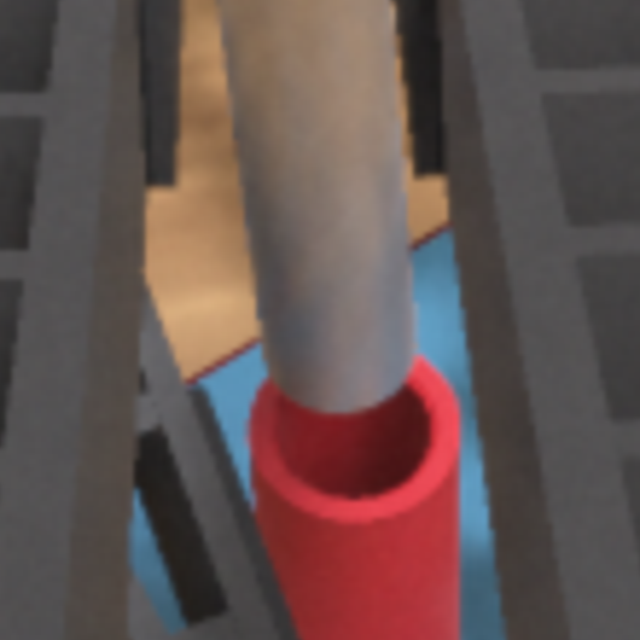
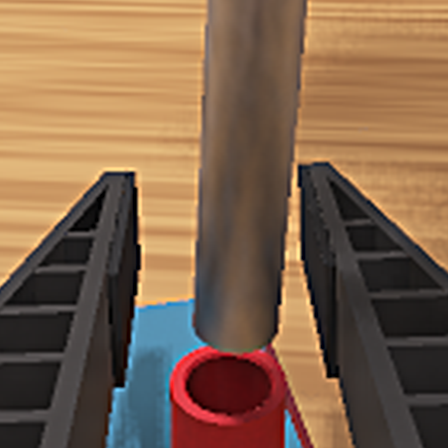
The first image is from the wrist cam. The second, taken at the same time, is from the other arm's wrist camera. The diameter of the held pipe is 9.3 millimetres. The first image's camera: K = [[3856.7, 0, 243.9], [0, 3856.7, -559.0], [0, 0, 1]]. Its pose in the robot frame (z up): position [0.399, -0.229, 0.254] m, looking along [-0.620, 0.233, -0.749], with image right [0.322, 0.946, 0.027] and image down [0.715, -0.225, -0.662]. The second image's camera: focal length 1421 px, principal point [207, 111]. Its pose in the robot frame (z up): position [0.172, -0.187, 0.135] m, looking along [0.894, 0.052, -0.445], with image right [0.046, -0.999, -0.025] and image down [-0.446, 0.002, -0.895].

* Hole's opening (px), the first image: [354, 426]
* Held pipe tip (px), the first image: [339, 344]
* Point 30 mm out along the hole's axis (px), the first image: [346, 128]
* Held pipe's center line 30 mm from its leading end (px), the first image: [306, 32]
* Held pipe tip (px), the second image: [235, 323]
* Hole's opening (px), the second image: [228, 382]
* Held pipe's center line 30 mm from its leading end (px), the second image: [251, 89]
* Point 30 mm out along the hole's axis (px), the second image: [230, 160]
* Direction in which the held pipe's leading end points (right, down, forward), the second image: [-0.04, 0.83, 0.55]
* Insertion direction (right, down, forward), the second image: [0.00, 0.84, 0.54]
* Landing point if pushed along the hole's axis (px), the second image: [234, 384]
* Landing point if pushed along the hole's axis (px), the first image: [342, 426]
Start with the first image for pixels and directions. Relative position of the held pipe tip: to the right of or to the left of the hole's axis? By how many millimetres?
Left, 0.7 mm
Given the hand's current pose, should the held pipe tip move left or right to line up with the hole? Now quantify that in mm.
Right, 0.7 mm
